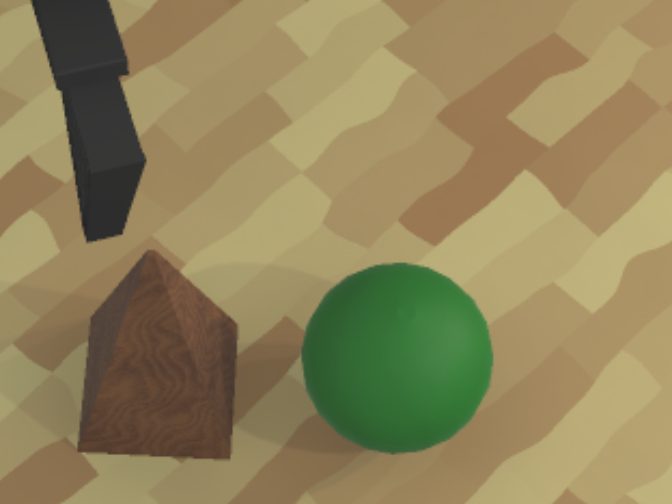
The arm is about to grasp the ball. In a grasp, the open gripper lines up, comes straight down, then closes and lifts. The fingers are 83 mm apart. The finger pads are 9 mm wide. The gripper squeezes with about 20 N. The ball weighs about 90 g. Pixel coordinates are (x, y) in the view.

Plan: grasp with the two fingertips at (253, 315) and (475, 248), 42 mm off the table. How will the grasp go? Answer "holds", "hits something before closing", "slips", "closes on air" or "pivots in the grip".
slips
